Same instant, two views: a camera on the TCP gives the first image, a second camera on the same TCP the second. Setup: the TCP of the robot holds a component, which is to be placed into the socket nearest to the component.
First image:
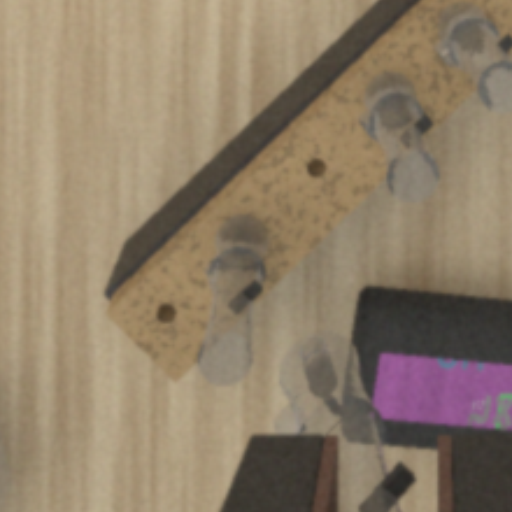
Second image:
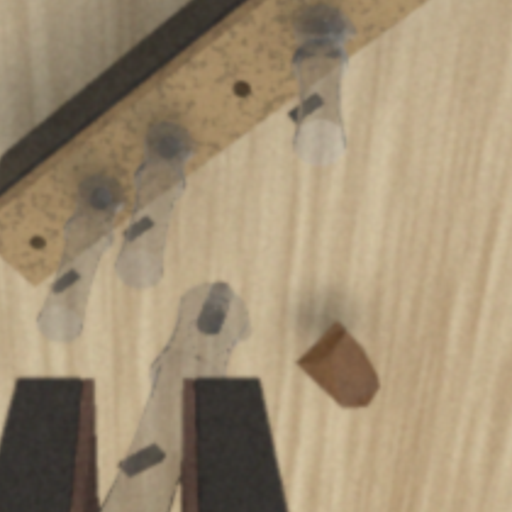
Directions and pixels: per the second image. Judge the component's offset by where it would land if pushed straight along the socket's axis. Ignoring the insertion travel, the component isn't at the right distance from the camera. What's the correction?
Move it farther from the camera.
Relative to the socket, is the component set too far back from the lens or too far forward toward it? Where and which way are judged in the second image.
Too far forward toward the lens, 1 mm.
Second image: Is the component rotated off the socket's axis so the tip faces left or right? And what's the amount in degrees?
9° right
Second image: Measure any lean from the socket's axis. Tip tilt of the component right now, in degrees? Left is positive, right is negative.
-9°
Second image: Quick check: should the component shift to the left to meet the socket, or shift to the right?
It should shift to the left.
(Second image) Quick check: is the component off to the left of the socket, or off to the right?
It's off to the right.
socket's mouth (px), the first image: (316, 168)
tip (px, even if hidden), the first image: (312, 349)
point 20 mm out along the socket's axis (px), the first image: (318, 206)
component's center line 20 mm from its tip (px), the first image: (339, 435)
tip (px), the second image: (222, 291)
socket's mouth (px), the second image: (241, 89)
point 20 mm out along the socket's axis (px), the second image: (235, 136)
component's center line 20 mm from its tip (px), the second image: (188, 376)
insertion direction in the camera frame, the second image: [0.10, -0.53, 0.84]
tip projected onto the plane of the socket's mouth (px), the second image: (248, 86)
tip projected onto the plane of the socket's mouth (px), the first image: (310, 172)
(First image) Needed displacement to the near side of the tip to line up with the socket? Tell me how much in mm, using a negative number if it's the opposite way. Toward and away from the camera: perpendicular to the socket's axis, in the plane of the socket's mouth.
1
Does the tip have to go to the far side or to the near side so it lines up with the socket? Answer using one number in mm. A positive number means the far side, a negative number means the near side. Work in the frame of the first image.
-1
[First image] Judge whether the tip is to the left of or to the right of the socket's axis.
left
